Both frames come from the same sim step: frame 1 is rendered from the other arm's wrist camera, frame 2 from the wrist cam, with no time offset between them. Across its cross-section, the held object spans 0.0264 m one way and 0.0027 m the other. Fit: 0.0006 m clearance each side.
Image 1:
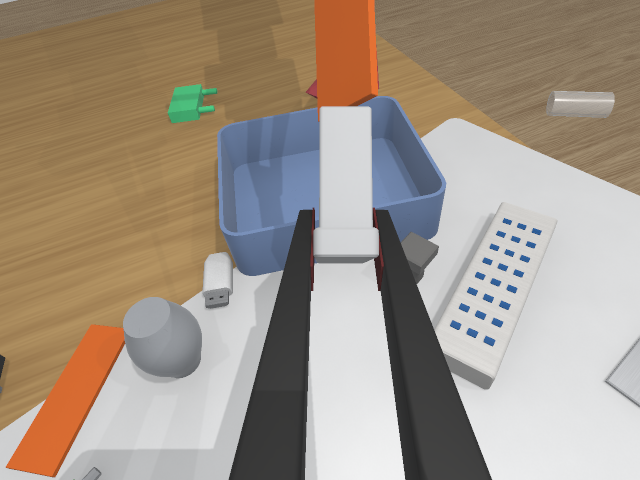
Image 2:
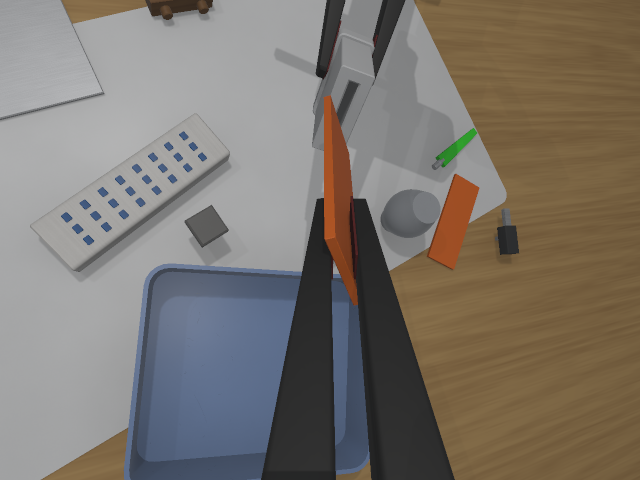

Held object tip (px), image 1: (345, 109)
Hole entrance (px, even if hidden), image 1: (342, 131)
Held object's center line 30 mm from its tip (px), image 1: (342, 19)
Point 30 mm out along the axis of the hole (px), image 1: (342, 40)
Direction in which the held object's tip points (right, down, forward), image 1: [0.03, 1.00, -0.07]
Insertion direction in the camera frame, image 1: [0.00, 0.99, -0.10]
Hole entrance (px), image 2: (341, 114)
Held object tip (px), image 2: (337, 126)
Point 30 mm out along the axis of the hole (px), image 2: (341, 154)
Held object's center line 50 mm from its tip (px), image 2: (341, 203)
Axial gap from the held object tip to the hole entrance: 8 mm
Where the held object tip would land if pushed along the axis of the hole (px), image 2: (337, 117)
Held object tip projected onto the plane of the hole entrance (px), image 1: (345, 133)

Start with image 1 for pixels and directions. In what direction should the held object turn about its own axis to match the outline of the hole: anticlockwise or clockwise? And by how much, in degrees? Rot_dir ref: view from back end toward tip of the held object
Clockwise, 37 deg

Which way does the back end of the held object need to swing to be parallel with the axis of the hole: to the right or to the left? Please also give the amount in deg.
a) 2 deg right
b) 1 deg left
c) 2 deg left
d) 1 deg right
a

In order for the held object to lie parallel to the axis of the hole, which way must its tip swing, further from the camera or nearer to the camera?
Nearer

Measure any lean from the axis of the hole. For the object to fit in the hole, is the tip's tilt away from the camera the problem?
Yes

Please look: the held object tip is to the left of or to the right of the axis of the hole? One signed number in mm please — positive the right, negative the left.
1

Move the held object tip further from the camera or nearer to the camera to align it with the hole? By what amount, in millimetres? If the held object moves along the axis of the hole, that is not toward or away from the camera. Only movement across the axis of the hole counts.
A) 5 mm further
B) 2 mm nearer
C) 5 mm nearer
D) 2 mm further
B

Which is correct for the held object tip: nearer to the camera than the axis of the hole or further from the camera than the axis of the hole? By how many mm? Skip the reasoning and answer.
Further, 2 mm

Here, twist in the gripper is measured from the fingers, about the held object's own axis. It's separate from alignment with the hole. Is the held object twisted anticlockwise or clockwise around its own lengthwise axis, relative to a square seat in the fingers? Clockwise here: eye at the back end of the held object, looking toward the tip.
Anticlockwise

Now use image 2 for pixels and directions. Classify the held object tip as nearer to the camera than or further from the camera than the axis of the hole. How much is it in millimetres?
Further, 1 mm

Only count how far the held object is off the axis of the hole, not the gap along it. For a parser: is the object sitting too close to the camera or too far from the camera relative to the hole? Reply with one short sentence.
It is too far from the camera.
